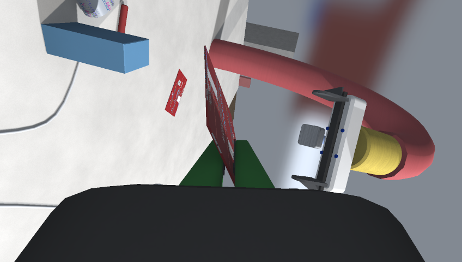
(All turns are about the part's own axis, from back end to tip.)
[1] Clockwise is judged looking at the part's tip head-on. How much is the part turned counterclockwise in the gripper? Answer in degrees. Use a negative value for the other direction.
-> -18

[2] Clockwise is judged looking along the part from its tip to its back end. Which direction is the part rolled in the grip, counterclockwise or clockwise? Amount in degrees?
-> Clockwise, 18 deg

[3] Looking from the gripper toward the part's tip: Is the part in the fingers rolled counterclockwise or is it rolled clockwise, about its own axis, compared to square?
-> Counterclockwise

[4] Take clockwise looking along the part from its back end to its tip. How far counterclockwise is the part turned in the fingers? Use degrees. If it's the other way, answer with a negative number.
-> +18
